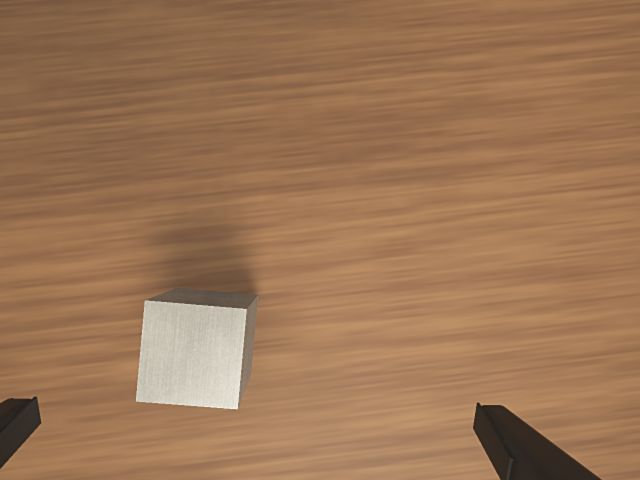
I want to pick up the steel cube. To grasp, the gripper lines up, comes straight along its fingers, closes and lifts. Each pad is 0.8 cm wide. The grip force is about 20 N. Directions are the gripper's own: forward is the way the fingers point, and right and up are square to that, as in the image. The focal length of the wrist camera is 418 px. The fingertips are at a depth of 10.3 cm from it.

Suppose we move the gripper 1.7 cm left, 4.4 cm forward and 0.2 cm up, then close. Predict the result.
It's held firmly, and lifts cleanly.

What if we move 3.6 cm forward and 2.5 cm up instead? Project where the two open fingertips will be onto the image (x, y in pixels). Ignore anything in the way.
[99, 265] and [442, 274]
